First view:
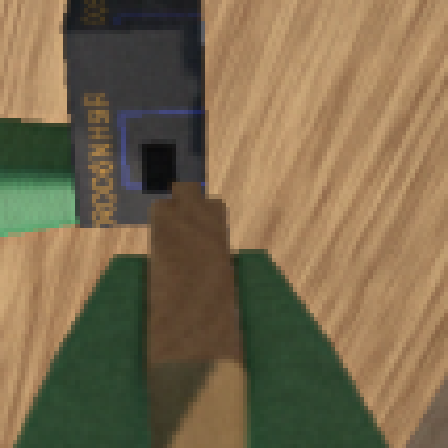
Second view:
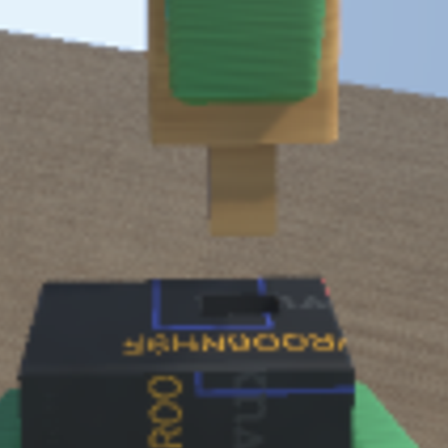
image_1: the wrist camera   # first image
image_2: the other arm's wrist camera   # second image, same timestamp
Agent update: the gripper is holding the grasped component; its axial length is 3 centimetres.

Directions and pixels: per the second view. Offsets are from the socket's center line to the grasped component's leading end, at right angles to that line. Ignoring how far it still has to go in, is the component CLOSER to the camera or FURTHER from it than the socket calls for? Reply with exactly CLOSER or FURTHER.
FURTHER
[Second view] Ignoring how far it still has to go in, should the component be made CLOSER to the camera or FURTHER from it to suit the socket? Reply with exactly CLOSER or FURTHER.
CLOSER
